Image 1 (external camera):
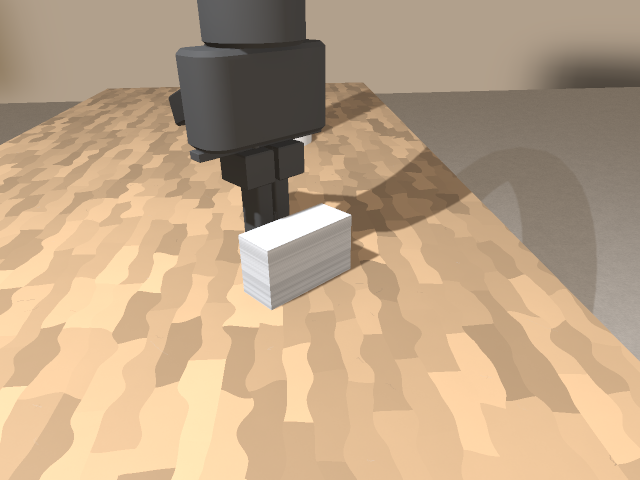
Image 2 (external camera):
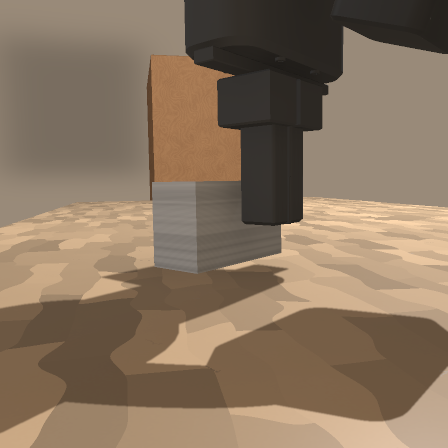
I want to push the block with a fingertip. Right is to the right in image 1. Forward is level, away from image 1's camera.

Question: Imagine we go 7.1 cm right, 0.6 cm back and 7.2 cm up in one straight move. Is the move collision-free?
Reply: No.
